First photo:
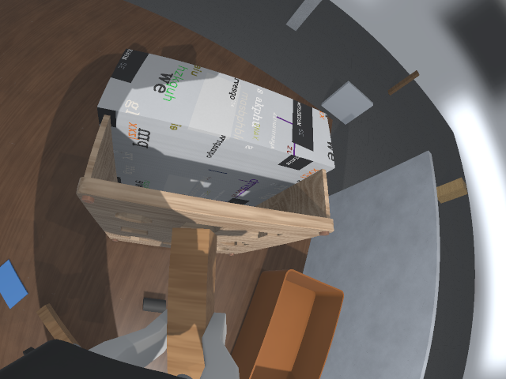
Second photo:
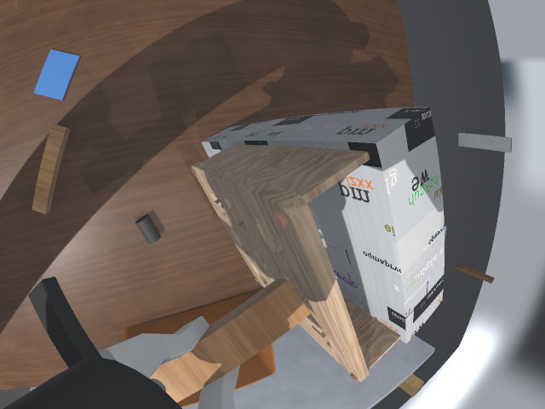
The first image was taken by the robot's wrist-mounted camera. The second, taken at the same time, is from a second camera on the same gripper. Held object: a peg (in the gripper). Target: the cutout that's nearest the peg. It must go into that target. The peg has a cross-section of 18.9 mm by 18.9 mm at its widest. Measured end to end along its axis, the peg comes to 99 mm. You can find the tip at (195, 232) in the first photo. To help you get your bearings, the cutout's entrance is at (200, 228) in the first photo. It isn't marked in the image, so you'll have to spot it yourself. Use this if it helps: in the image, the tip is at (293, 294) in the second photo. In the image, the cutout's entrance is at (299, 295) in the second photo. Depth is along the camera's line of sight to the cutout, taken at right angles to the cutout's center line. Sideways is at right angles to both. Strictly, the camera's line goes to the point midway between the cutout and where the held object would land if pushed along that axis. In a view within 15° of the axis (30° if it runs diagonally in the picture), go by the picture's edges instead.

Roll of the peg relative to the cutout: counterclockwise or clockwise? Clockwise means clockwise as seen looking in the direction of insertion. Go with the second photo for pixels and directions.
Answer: Counterclockwise

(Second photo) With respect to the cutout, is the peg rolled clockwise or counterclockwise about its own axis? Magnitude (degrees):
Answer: Counterclockwise, 29 degrees

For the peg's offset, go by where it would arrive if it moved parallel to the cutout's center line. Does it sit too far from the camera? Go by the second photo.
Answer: No.

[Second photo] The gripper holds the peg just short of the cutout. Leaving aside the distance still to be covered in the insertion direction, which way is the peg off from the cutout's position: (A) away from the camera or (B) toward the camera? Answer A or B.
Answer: B

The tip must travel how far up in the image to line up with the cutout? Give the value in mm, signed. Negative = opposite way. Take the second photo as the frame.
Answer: -2

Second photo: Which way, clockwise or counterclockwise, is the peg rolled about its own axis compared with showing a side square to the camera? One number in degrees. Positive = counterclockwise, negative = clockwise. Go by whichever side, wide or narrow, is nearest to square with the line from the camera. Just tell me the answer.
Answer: -15
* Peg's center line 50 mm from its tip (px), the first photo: (191, 328)
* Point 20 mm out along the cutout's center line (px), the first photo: (198, 266)
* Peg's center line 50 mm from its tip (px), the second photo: (207, 354)
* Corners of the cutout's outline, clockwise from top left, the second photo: (282, 273), (303, 292), (316, 316), (295, 297)
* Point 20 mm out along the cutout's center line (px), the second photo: (265, 320)
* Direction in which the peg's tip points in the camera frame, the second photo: [0.80, -0.52, 0.30]
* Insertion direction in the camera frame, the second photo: [0.80, -0.52, 0.30]
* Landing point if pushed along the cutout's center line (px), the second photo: (297, 292)
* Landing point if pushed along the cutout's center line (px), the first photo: (196, 227)
